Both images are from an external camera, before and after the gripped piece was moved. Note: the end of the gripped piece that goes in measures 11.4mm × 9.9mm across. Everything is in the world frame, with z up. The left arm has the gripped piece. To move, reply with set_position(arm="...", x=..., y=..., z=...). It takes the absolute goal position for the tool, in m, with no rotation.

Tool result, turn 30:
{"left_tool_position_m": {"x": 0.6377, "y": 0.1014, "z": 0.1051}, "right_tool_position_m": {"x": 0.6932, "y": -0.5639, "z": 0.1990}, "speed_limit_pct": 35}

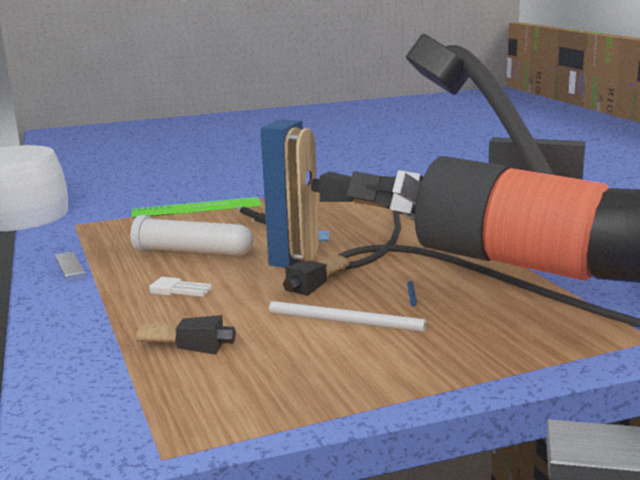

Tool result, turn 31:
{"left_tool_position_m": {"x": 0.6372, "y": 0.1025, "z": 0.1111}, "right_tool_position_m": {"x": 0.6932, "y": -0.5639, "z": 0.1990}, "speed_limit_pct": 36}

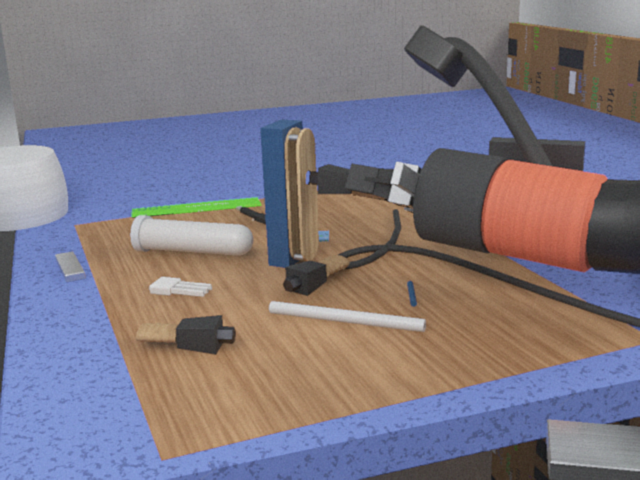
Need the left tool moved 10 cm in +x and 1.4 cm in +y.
set_position(arm="left", x=0.7372, y=0.1165, z=0.1111)
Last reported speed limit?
36%
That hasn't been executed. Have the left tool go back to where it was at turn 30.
set_position(arm="left", x=0.6377, y=0.1014, z=0.1051)
